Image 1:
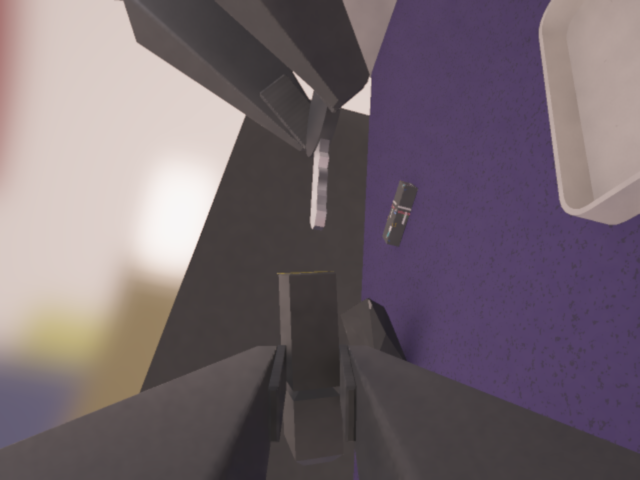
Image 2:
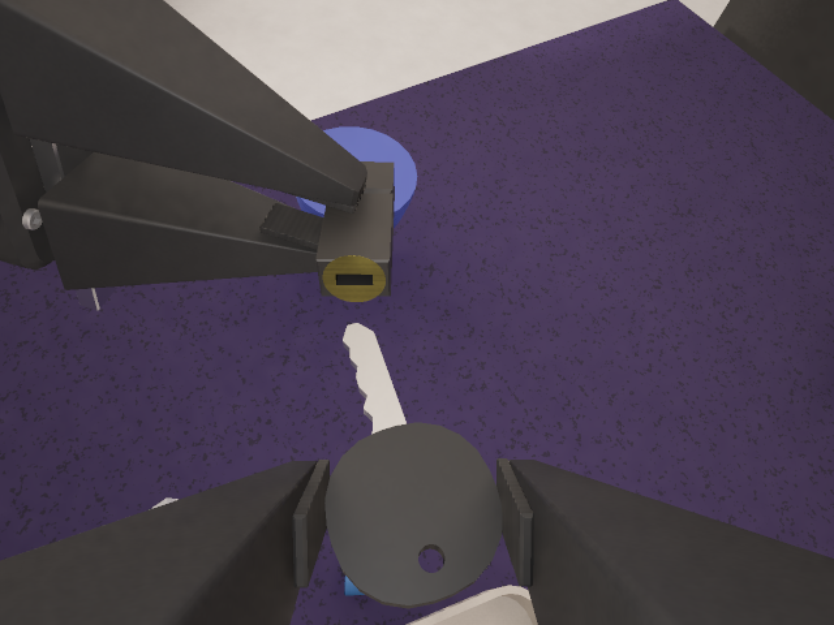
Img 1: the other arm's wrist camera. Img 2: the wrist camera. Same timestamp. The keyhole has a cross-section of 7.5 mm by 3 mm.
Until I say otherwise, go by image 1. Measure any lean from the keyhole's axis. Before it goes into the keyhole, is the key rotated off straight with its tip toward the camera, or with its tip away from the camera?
It's rotated with its tip toward the camera.

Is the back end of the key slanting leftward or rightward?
It slants rightward.

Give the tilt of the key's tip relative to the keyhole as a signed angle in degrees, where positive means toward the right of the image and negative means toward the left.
-5.0°

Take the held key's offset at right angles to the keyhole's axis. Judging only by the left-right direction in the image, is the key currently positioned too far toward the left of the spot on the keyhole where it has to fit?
No

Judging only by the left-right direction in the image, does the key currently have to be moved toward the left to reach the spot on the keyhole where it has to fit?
Yes

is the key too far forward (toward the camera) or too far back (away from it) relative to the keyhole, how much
too far back, 1.0 mm

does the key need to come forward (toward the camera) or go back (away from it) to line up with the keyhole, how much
forward, 1.0 mm

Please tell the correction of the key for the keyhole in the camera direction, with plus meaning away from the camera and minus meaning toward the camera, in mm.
-1.0 mm
